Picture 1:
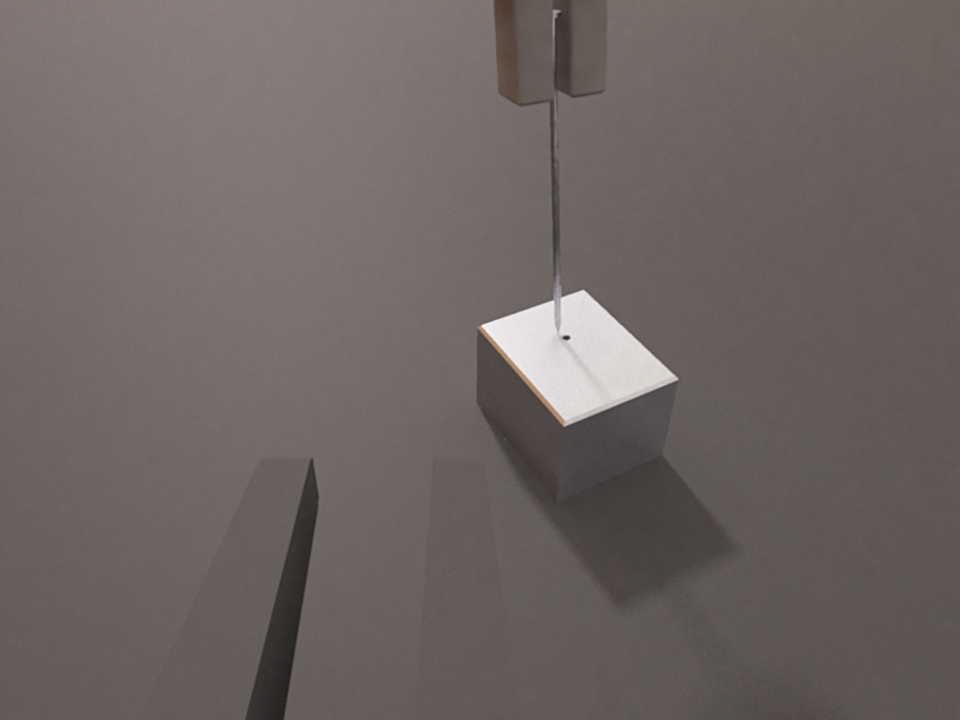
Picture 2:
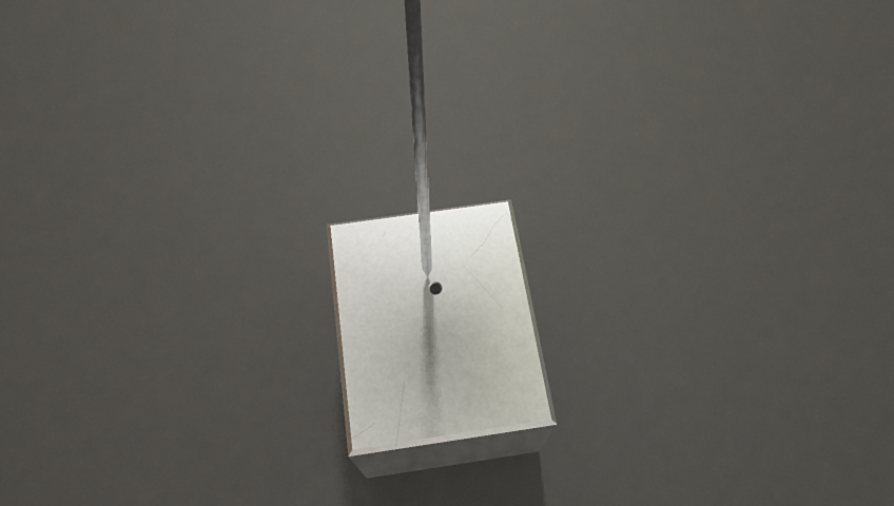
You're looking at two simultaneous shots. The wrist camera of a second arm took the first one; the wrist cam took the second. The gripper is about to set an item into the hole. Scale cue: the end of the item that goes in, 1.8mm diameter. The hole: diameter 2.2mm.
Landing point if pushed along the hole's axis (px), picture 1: [558, 333]
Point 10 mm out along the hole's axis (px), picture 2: [434, 266]
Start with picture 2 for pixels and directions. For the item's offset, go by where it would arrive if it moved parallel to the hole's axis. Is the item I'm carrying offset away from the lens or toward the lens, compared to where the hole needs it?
It's offset away from the lens.
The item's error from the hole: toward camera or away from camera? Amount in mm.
Away from camera, 2.3 mm.
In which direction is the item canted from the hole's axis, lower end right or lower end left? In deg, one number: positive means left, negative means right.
+1
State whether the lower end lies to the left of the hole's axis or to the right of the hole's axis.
Left
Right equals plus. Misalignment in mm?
-1.2 mm
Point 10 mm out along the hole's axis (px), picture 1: [569, 307]
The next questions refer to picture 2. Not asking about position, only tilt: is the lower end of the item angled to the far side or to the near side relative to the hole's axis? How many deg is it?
11 deg to the near side
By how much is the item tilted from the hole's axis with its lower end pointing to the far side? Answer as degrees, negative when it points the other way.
-11
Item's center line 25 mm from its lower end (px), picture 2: [422, 185]
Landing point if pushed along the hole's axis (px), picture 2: [427, 276]
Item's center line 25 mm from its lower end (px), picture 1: [556, 246]
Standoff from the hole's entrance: 0.2 mm
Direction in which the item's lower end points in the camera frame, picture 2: [0.00, 0.56, 0.83]
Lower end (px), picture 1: [558, 333]
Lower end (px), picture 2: [427, 276]
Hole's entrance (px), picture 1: [566, 337]
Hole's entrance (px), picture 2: [435, 288]
